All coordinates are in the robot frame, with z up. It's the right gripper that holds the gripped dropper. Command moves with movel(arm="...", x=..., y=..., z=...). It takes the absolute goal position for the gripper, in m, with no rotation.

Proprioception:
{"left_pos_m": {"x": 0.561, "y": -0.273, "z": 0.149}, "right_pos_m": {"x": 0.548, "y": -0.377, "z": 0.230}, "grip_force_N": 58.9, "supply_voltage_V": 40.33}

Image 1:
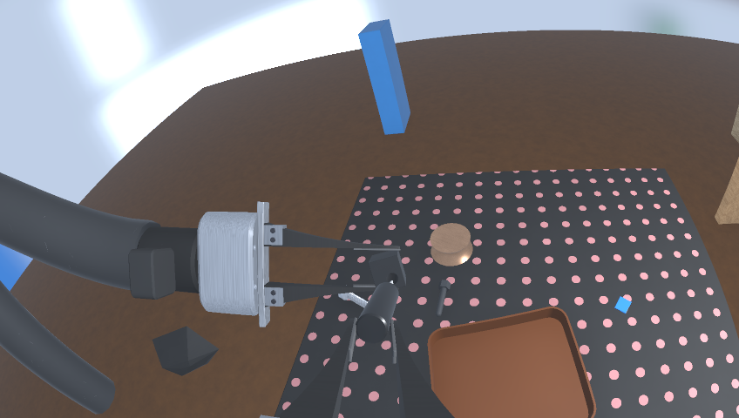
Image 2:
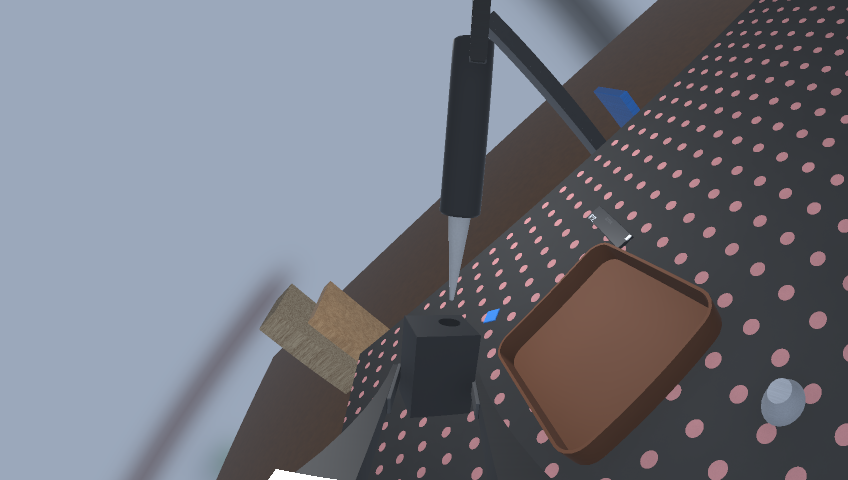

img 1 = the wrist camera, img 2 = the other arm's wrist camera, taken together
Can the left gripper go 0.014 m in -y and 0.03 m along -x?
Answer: movel(arm="left", x=0.531, y=-0.287, z=0.149)
